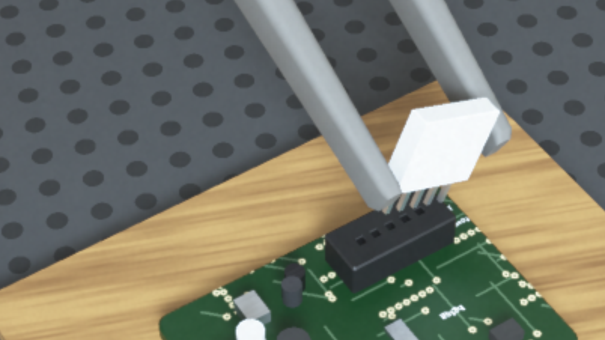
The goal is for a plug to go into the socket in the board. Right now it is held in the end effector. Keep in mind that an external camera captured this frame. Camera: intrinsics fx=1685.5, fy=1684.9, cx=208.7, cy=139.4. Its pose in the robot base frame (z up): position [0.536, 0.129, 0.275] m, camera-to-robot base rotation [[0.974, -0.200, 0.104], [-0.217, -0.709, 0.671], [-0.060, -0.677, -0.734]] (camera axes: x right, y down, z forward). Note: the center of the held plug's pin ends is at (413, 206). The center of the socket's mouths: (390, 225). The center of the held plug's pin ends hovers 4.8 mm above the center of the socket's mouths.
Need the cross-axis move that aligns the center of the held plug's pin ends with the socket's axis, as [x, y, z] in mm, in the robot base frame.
[-4.4, 0.3, 0.0]

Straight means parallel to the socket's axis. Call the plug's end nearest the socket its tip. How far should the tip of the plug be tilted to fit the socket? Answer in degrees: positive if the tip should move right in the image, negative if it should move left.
+17.7°

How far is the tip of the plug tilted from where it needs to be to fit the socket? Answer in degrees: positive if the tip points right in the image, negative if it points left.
-17.7°

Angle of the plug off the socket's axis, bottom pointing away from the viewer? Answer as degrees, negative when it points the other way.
-11.6

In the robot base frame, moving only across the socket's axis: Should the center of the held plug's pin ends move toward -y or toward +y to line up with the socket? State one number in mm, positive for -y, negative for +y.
-0.3

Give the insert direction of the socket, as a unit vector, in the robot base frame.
[0.00, 0.00, -1.00]
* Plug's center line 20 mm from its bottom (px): (448, 128)
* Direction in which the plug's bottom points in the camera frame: [-0.26, 0.76, 0.59]
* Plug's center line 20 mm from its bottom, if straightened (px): (416, 137)
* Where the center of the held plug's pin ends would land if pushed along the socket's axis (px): (412, 221)
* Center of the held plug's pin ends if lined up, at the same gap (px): (391, 209)
